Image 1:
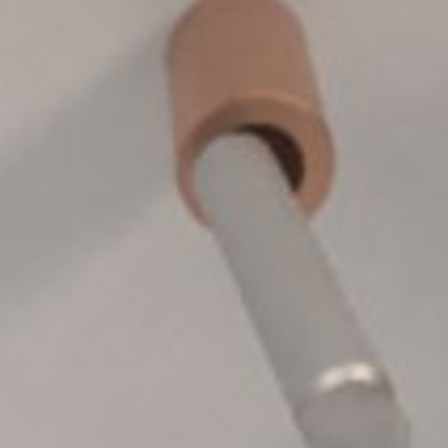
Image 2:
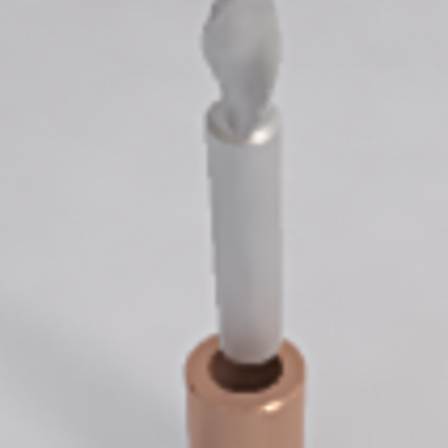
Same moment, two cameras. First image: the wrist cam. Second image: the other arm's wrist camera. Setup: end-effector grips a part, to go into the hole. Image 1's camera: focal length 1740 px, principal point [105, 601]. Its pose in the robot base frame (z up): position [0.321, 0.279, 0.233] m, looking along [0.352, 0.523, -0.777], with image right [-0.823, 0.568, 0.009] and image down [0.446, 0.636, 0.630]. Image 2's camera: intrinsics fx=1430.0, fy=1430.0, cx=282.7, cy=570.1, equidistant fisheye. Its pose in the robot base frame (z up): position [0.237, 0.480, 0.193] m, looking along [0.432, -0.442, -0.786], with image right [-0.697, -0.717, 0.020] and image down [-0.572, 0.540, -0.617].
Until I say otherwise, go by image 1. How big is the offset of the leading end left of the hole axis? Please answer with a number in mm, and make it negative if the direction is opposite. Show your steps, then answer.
Leading end at [231, 168], hole at [255, 170]
Gap along the axis ≈ 2.3 mm
Pushed straight in, it lands at [230, 160]
Its miss has a component of 23.7 px left
Scale that way ≈ 8.27 px/mm
Offset = 23.7 / 8.27 = 2.9 mm
=> 2.9
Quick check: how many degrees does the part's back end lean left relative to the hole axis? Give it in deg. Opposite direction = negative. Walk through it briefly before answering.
Leading end at [231, 168]
50 mm back along its center line: [347, 411]
If it were straight, that would be at [264, 394]
The difference has a component of 79.1 px right
At about 10.2 px/mm, that's 79.1 / 10.2 = 7.8 mm
Its back end leans asin(7.8 / 50) = 9° that way, so its leading end points left
=> -9
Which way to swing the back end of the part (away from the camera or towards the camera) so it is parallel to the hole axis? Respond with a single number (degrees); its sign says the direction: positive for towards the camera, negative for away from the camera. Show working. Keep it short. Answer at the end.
If it were straight, the part would be seen about 26° from end-on
It's seen about 31° from end-on
Its back end leans 31 - 26 = 5° away from the camera, so its leading end points towards the camera
=> 5
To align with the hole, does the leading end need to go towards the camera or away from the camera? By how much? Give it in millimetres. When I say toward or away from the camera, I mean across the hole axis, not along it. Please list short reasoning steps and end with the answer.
Image 1: leading end at [231, 168], hole at [255, 170]
Image 2: leading end at [250, 342], hole at [245, 367]
Let g be the gap along the axis, d the offset away from image 1's camera, and s the offset to the right in image 1
s ≈ -2.9 mm
In image 1 it looks -0.8 mm out along the axis: 0.43 g + 0.9 d + 0.01 s = -0.8
In image 2 it looks 4.0 mm out along the axis: 0.72 g - 0.24 d - 0.65 s = 4.0
Solving: g = 2.3 mm, d = -1.9 mm
=> Away, 1.9 mm
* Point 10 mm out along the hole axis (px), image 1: [262, 208]
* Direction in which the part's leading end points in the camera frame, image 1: [-0.18, -0.66, 0.73]
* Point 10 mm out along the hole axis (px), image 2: [245, 320]
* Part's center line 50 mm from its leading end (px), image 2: [242, 115]
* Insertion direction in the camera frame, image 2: [-0.02, 0.62, 0.79]
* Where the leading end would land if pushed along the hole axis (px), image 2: [250, 352]
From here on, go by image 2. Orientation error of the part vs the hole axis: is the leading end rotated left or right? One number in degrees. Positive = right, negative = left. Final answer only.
1
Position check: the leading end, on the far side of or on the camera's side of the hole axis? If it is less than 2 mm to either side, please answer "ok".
Far side
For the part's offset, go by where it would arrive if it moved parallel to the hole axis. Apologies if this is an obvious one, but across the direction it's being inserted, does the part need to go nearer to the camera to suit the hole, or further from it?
nearer
